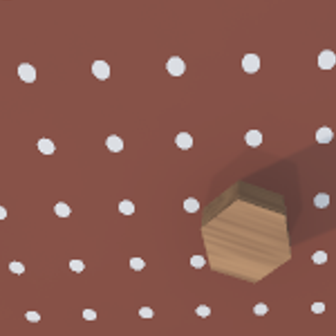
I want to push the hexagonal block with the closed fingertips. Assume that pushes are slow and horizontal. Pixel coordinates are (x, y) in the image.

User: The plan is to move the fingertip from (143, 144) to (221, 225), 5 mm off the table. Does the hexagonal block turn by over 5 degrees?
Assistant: Yes
